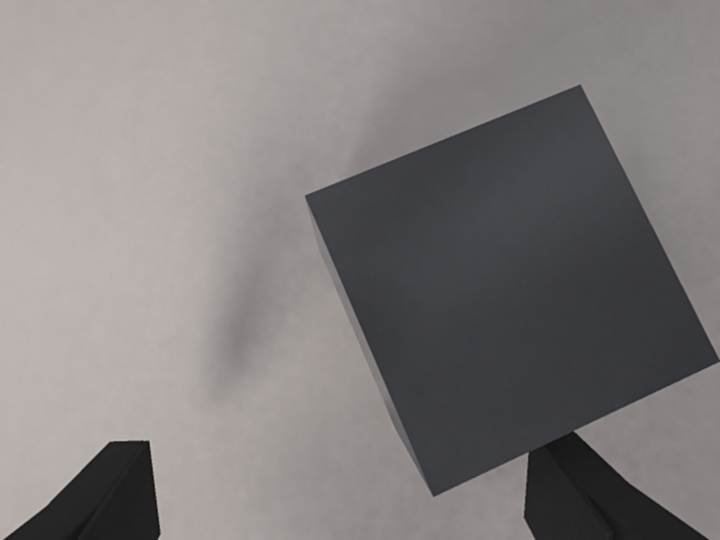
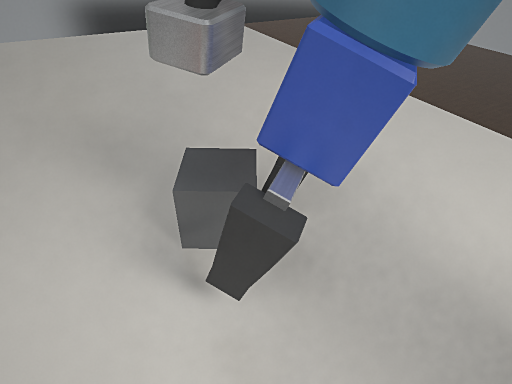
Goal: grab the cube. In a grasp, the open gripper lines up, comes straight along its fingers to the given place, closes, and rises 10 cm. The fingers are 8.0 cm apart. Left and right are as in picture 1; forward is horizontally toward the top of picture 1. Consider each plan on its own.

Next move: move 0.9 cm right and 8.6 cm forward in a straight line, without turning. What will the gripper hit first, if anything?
The cube

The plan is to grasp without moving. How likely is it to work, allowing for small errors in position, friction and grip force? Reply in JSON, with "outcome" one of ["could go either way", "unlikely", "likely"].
{"outcome": "unlikely"}

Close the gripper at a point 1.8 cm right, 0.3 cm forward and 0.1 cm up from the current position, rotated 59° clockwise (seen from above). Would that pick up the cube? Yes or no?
No

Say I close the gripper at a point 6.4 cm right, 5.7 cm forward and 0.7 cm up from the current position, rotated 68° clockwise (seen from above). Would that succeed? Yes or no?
Yes

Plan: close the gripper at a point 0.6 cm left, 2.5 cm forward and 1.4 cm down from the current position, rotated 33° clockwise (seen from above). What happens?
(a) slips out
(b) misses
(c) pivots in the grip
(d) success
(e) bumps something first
e
